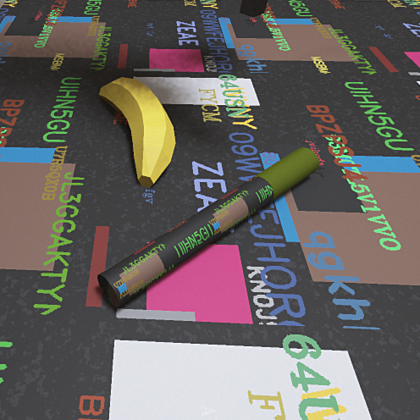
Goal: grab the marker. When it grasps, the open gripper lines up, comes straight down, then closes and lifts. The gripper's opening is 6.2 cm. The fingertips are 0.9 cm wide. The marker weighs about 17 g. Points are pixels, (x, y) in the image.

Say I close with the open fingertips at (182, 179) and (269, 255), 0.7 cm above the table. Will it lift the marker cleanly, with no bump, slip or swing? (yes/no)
yes
